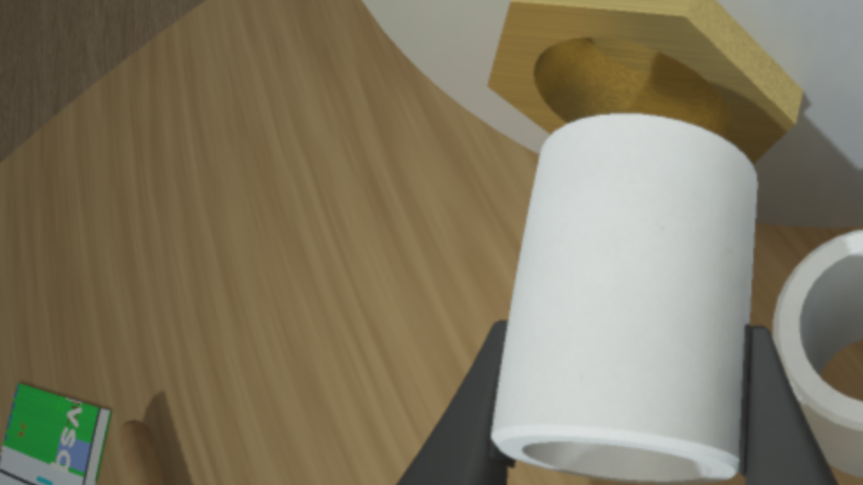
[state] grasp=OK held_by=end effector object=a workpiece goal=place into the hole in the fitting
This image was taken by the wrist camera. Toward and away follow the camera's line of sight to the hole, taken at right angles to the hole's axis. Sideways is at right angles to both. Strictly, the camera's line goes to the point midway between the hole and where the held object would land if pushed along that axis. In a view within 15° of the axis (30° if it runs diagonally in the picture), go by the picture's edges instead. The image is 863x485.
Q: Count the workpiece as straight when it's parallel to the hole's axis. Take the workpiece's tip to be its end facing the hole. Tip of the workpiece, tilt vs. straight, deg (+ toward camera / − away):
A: -4°
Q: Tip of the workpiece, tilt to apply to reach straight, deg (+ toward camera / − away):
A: 4°
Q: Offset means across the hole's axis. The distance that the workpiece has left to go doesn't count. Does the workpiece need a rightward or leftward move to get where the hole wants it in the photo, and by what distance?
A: Leftward, 7 mm
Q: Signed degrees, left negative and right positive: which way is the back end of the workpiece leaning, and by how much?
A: +8°
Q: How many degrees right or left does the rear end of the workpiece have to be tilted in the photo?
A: 8° left.
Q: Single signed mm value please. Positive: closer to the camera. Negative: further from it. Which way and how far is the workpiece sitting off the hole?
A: 3
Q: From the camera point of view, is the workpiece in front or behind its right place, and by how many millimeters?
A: In front, 3 mm
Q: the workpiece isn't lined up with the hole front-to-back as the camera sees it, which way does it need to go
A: back, away from the camera
